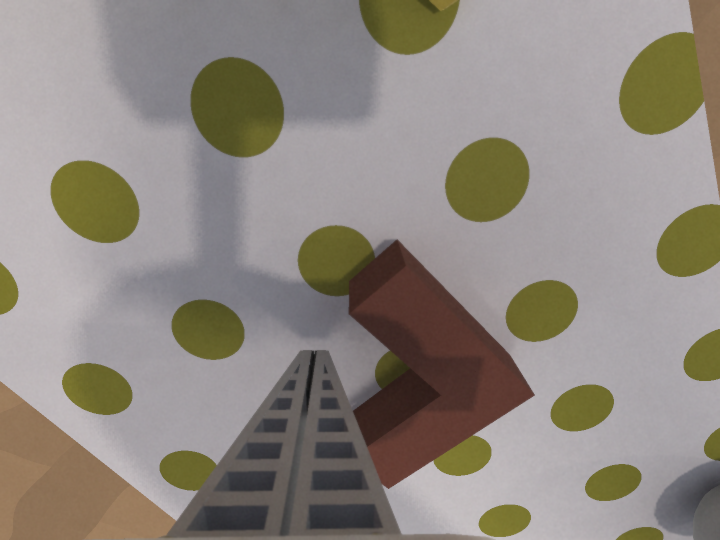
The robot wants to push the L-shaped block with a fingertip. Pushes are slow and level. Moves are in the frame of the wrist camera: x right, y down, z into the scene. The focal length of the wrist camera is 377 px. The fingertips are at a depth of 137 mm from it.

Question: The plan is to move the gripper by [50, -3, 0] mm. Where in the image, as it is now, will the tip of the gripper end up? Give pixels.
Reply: [453, 354]

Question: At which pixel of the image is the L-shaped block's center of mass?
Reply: [426, 373]

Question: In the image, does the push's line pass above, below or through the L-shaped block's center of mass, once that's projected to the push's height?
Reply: Above it

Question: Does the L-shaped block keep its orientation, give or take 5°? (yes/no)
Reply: no

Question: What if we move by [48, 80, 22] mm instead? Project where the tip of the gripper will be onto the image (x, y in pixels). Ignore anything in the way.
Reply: [434, 539]

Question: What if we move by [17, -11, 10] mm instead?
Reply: [362, 328]
